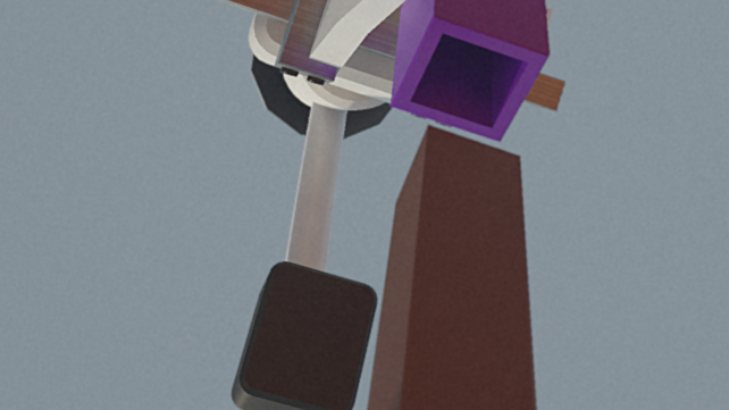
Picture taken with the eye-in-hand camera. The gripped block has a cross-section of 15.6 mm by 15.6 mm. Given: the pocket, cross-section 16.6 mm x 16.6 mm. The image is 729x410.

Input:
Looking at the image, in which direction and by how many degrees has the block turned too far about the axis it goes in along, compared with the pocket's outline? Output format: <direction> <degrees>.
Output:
counterclockwise 2

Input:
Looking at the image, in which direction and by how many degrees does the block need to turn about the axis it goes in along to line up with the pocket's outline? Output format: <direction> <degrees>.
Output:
clockwise 2

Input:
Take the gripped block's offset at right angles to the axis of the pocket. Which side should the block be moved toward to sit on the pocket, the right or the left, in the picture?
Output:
right

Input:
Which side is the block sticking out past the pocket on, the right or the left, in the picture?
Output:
left

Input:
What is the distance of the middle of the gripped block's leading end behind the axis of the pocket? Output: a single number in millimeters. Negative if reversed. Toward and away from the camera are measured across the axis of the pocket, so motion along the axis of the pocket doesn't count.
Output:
-1.1

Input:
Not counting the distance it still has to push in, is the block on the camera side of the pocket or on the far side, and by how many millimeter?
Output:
On the camera side, 1.1 mm.

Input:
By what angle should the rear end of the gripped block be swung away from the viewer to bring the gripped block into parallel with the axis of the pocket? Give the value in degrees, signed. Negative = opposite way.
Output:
11

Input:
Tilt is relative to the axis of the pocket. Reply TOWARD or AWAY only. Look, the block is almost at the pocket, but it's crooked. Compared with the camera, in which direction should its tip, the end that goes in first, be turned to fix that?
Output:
TOWARD

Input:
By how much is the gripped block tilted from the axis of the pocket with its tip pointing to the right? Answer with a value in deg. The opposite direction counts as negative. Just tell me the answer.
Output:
0

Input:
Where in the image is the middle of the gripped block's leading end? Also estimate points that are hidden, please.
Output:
[457, 177]

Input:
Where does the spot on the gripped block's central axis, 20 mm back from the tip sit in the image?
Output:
[454, 250]

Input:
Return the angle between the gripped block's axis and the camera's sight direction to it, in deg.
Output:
31

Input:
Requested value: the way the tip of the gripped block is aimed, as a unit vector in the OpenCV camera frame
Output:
[0.04, -0.44, 0.90]

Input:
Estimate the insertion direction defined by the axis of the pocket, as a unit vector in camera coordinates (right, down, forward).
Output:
[0.04, -0.60, 0.80]

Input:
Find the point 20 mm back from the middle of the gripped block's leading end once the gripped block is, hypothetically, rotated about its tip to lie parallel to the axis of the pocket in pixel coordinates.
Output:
[454, 270]

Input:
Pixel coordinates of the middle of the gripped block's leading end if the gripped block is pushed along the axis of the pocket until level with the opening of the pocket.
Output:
[459, 77]
